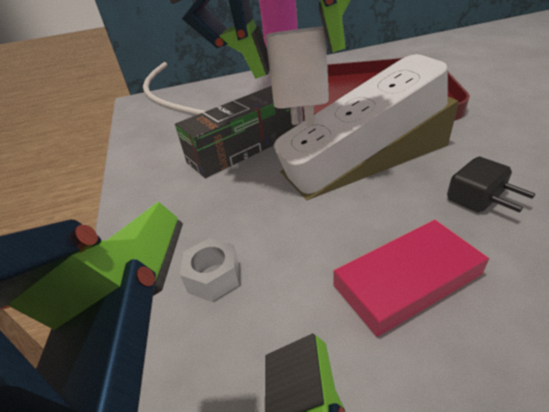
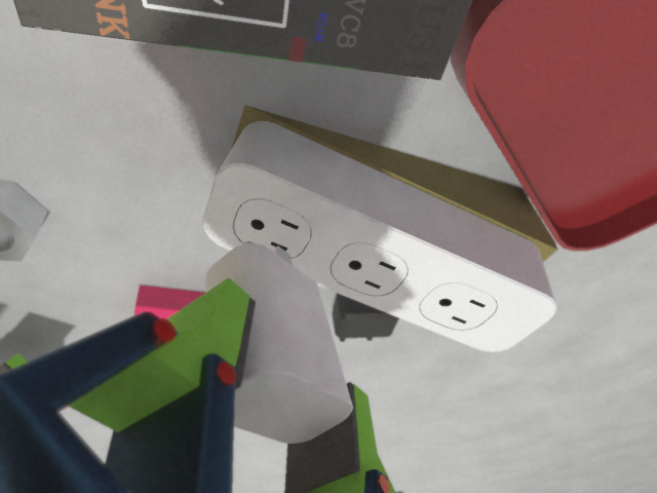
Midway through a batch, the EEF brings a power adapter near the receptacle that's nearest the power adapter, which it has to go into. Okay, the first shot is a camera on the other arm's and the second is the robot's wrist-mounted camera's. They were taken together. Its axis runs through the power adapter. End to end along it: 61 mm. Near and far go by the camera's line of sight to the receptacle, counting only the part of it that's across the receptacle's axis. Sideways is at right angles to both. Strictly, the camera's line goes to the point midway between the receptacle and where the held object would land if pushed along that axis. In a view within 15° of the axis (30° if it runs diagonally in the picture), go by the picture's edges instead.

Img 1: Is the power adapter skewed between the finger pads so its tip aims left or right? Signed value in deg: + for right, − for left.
-12
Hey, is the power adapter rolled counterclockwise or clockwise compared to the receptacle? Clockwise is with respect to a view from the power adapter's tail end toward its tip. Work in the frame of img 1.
Clockwise
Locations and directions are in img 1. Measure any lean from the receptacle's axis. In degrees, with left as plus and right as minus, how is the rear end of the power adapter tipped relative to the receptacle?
-15°
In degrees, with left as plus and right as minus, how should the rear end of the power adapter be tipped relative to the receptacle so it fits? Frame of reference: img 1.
+15°
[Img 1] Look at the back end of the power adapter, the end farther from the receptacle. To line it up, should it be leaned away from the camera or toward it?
Toward it
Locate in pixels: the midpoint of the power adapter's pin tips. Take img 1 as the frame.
(303, 123)
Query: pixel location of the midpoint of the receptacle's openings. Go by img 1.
(310, 138)
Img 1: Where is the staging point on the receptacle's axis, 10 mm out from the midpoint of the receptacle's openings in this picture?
(306, 127)
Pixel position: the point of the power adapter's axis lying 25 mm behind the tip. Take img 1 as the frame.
(300, 88)
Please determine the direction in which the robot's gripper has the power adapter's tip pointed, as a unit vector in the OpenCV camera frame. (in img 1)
[0.12, 0.86, 0.50]
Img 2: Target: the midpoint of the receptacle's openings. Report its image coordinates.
(271, 230)
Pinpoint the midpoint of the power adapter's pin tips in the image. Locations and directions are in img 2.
(259, 254)
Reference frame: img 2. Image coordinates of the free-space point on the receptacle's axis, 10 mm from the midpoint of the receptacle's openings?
(265, 248)
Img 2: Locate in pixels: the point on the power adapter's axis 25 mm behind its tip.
(268, 306)
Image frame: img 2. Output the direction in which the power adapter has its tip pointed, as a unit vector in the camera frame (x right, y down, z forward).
[-0.22, -0.65, 0.73]
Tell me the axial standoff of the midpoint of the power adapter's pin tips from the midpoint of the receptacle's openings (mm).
14.5
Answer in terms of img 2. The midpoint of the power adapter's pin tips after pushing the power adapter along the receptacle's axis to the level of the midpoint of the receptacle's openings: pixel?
(269, 228)
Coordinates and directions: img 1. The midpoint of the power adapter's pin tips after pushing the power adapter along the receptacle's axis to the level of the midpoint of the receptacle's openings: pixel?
(308, 138)
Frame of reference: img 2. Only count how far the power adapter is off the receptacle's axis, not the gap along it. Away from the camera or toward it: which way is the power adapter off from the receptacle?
toward
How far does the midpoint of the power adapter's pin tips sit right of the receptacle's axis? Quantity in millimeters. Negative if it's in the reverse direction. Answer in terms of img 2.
-1.1
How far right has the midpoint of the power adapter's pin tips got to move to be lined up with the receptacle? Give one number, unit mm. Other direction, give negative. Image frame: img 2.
1.1
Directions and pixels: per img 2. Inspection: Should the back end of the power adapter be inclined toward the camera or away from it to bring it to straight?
The back end should be inclined 9° away from the camera.
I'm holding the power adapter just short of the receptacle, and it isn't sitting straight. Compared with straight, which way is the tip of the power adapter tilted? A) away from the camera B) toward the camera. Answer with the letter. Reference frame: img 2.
A
